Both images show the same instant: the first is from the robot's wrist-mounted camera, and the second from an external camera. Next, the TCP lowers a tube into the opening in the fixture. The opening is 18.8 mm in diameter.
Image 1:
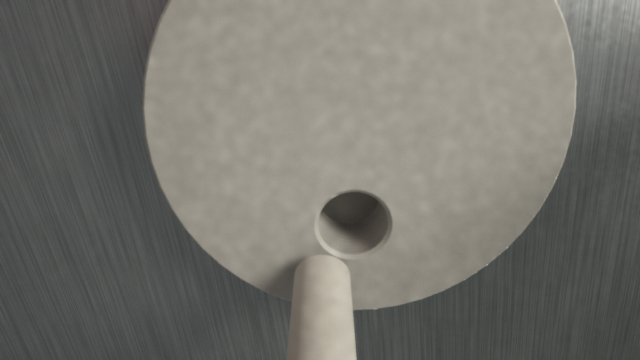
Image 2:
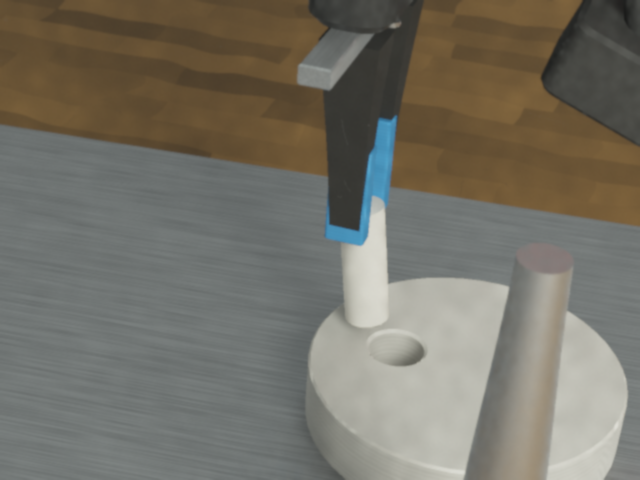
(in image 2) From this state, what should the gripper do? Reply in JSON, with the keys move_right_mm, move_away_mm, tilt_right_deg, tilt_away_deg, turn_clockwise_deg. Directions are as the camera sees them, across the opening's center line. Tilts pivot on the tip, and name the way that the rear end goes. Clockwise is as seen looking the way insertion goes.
{"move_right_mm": 11.0, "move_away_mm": -11.0, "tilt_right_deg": 7, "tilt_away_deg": -2, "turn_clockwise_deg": 0}
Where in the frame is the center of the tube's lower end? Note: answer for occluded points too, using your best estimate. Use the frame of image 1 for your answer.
(322, 274)
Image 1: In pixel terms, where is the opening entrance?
(353, 225)
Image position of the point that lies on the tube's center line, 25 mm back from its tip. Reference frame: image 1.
(321, 352)
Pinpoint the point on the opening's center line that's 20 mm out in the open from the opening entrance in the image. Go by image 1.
(359, 267)
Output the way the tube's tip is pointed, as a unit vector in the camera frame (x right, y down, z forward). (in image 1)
[0.01, -0.48, 0.88]
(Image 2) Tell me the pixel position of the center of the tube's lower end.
(367, 317)
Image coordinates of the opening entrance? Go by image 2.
(396, 347)
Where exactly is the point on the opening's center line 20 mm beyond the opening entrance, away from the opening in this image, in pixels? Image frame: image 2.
(402, 298)
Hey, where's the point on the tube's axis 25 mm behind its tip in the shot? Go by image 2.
(364, 254)
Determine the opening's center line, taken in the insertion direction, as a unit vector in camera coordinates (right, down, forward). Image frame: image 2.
[-0.06, 0.84, 0.53]
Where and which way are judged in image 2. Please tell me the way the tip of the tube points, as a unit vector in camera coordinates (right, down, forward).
[0.06, 0.87, 0.49]
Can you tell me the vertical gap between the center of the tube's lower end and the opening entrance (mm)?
3.0 mm
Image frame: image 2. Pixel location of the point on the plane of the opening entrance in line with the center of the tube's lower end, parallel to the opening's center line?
(366, 324)
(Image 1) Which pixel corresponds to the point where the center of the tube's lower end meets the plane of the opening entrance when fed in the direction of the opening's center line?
(322, 267)
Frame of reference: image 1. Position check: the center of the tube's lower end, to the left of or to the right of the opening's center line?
left
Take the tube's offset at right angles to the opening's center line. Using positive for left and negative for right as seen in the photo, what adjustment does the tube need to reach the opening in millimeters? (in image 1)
-9.2 mm
